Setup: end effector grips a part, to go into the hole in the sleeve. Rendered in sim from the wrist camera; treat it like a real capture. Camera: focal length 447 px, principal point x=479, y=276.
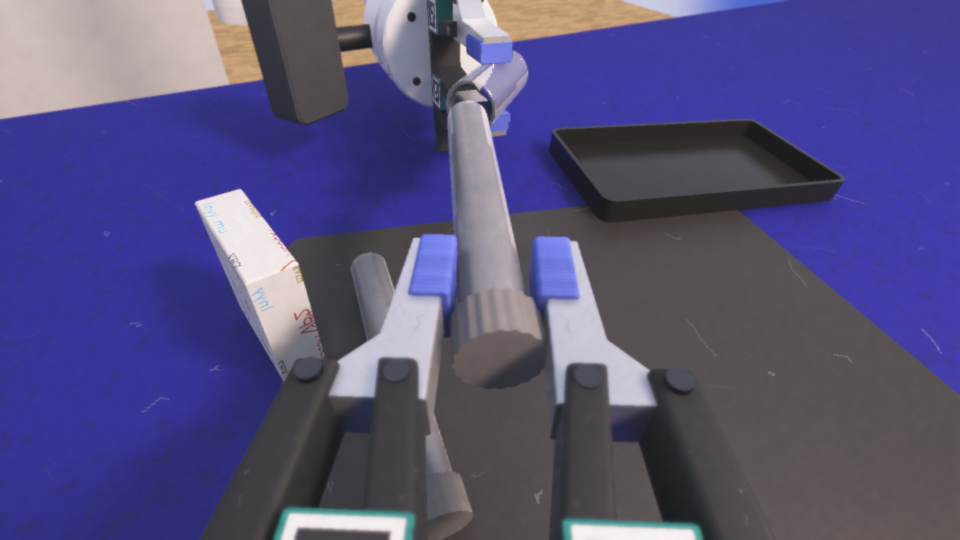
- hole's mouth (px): x=470, y=108
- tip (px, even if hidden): x=467, y=119
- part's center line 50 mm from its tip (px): x=476, y=188
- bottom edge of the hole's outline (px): x=470, y=131
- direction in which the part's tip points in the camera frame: [-0.08, -0.68, 0.73]
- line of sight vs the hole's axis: 26.4°
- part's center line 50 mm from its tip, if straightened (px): x=412, y=174
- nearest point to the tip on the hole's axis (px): x=460, y=117
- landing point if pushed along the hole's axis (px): x=476, y=110

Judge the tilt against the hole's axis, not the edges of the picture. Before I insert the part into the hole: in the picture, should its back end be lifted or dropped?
Lifted

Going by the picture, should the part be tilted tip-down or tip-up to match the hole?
tip-down

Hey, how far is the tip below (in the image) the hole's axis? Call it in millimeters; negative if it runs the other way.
0.5

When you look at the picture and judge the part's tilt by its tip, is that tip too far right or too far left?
The tip is too far left.

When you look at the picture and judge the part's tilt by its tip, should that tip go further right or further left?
The tip should go further right.

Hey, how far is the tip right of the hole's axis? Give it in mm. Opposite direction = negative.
2.9
